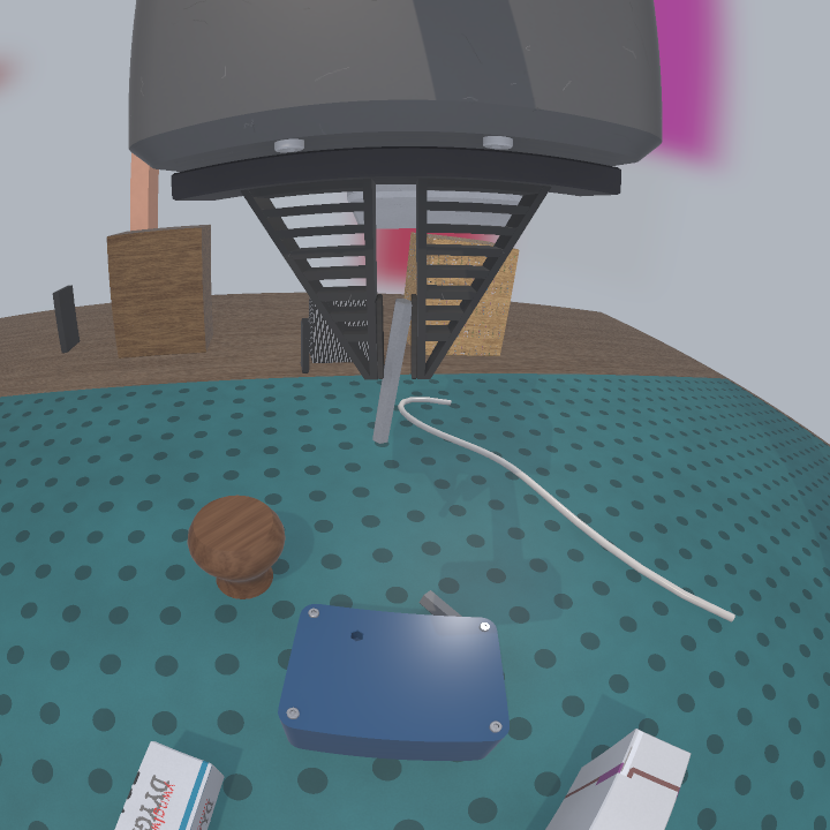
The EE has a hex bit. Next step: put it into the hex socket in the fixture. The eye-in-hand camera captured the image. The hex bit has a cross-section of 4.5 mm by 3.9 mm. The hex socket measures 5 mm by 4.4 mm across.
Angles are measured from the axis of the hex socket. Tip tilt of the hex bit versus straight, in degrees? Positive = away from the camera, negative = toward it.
+4°

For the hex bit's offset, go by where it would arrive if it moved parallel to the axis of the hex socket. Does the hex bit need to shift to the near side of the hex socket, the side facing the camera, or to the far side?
near

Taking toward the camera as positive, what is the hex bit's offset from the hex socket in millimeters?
-2.7 mm

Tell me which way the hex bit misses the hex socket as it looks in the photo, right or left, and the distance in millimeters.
Right, 2.9 millimeters

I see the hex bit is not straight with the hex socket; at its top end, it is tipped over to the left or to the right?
It is tipped to the right.

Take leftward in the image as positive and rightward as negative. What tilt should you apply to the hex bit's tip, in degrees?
-4°
